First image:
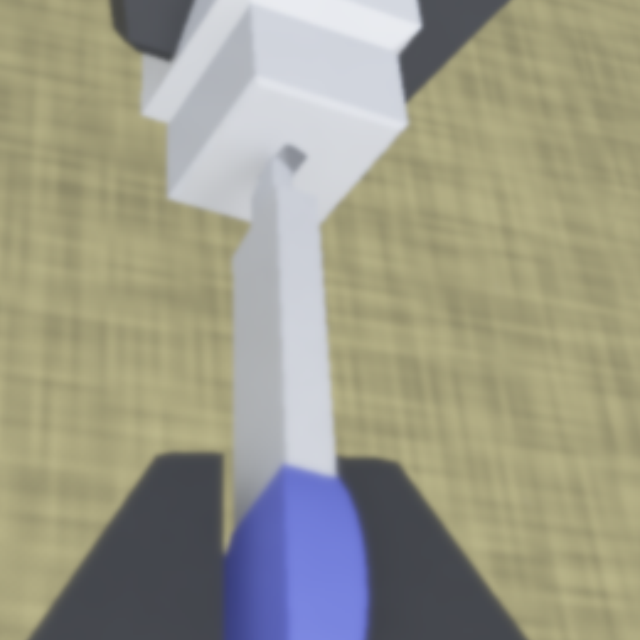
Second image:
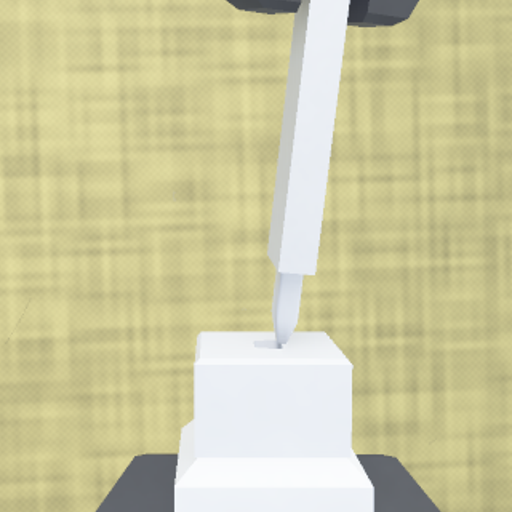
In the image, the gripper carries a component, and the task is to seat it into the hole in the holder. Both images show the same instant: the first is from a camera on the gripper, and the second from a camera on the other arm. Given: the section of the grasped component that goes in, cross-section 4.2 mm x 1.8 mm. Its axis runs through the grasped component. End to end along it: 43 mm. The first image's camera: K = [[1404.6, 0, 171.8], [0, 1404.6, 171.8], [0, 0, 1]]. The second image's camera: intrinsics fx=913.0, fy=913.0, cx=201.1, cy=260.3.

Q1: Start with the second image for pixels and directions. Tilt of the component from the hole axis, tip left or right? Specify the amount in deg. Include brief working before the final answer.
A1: Tip at (280, 341)
20 mm back along its center line: (309, 103)
If it were straight, that would be at (282, 103)
The difference has a component of 26.2 px right
At about 12.23 px/mm, that's 26.2 / 12.23 = 2.1 mm
Its back end leans asin(2.1 / 20) = 6° that way, so its tip points left
=> 6° left
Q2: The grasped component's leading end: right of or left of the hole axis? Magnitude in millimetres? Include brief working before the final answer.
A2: Tip at (280, 341), hole at (267, 344)
Gap along the axis ≈ 0.3 mm
Pushed straight in, it lands at (280, 344)
Its miss has a component of 13.1 px right
Scale that way ≈ 11.78 px/mm
Offset = 13.1 / 11.78 = 1.1 mm
=> 1.1 mm right
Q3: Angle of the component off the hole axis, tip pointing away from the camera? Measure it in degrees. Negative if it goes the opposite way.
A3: 6
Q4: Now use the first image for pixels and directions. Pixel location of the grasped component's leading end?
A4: (272, 163)
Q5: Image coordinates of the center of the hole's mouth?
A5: (284, 165)
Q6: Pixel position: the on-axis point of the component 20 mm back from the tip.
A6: (278, 374)
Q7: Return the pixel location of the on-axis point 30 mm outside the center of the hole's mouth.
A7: (314, 549)
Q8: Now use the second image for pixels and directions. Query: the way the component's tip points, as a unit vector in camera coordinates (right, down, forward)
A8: [-0.10, 0.98, 0.19]
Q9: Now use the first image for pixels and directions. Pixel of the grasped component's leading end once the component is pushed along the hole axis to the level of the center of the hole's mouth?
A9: (271, 160)
